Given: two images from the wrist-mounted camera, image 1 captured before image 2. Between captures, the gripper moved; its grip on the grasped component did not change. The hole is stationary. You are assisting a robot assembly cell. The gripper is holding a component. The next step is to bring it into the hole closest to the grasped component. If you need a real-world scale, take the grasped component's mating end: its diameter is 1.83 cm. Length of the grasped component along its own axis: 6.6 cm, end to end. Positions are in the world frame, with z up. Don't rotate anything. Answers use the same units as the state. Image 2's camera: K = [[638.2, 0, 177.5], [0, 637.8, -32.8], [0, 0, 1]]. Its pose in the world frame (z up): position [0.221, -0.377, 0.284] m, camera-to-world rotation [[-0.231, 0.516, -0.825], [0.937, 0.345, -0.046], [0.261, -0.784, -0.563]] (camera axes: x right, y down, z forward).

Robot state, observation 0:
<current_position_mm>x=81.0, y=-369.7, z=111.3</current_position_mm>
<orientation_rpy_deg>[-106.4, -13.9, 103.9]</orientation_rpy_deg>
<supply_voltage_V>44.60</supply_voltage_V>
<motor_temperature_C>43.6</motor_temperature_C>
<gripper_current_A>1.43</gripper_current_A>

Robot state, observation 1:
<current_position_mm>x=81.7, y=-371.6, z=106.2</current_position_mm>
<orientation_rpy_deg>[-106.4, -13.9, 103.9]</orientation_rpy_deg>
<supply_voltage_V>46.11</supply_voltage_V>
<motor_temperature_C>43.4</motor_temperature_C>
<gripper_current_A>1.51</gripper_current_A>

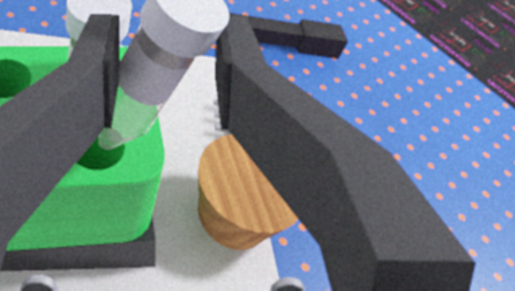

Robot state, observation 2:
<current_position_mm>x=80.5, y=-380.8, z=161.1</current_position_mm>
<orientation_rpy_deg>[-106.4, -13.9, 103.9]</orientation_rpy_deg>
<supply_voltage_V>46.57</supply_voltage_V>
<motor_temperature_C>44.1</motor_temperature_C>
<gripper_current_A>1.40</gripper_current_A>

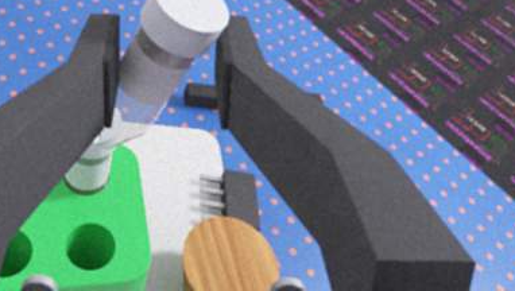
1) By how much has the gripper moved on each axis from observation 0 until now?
x=-0.5, y=-11.1, z=49.8
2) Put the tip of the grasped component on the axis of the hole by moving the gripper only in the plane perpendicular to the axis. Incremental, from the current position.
x=-0.9, y=-0.1, z=0.0
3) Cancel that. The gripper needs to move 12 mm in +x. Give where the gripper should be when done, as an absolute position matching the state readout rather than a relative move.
x=92.5, y=-380.8, z=161.1
